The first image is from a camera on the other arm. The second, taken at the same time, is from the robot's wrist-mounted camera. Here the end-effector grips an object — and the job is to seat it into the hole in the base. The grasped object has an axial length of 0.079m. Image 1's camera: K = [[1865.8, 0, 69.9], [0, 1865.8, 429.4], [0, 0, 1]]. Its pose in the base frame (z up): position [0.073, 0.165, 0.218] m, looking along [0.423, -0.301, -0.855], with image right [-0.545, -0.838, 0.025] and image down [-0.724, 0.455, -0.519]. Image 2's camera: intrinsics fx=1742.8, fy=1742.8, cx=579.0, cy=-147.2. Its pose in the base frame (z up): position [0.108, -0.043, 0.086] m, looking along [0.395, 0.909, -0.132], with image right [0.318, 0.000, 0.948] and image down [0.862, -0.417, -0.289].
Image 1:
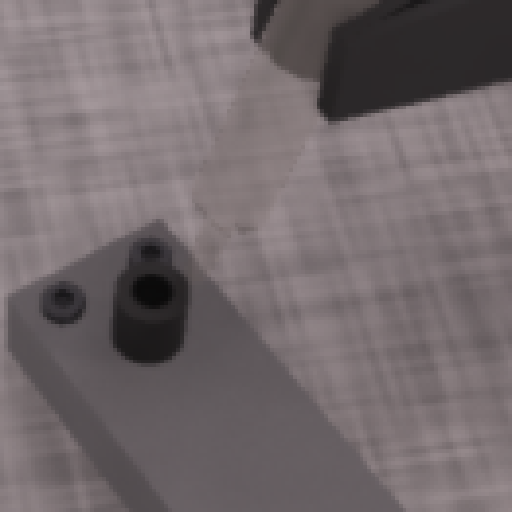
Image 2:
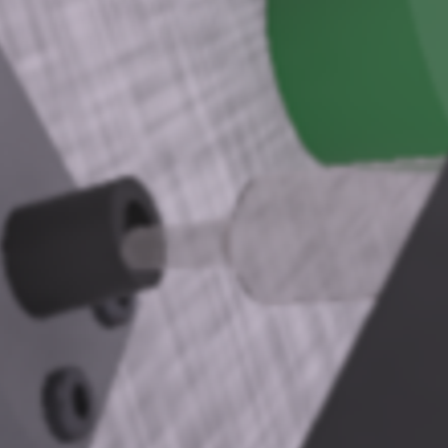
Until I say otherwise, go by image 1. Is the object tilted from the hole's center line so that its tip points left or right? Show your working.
Tip at (194, 275)
30 mm back along its center line: (281, 97)
If it were straight, that would be at (215, 120)
The difference has a component of 63.0 px right
At about 8.68 px/mm, that's 63.0 / 8.68 = 7.3 mm
Its tail end leans asin(7.3 / 30) = 14° that way, so its tip points left
=> left
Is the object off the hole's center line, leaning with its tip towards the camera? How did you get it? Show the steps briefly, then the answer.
Tip at (194, 275)
30 mm back along its center line: (281, 97)
If it were straight, that would be at (215, 120)
The difference has a component of 38.5 px away from the camera
At about 6.59 px/mm, that's 38.5 / 6.59 = 5.8 mm
Its tail end leans asin(5.8 / 30) = 11° that way, so its tip points towards the camera
=> yes
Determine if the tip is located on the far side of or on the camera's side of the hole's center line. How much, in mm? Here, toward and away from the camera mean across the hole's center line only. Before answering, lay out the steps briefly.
Image 1: tip at (194, 275), hole at (152, 291)
Image 2: tip at (135, 249), hole at (140, 231)
Let g be the gap along the axis, d the offset away from image 1's camera, and s the offset to the right in image 1
s ≈ 5.1 mm
In image 1 it looks 2.6 mm out along the axis: 0.58 g + 0.81 d - 0.01 s = 2.6
In image 2 it looks -0.7 mm out along the axis: 0.91 g - 0.06 d - 0.41 s = -0.7
Solving: g = 1.7 mm, d = 2.1 mm
=> far side, 2.1 mm
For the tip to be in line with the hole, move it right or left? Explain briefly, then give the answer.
Tip at (194, 275), hole at (152, 291)
Gap along the axis ≈ 1.7 mm
Pushed straight in, it lands at (193, 282)
Its miss has a component of 39.7 px right
Scale that way ≈ 7.78 px/mm
Offset = 39.7 / 7.78 = 5.1 mm
=> left
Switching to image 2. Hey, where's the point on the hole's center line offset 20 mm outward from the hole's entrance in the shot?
(363, 168)
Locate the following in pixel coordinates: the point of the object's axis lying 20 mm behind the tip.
(346, 233)
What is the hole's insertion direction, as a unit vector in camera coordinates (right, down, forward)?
[-0.95, 0.29, 0.13]
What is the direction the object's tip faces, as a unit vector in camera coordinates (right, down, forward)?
[-0.90, 0.15, 0.41]
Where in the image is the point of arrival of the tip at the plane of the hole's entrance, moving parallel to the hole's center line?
(116, 254)
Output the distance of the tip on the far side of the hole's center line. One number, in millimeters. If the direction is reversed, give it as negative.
-5.4
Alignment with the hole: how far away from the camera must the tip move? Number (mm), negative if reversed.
5.4
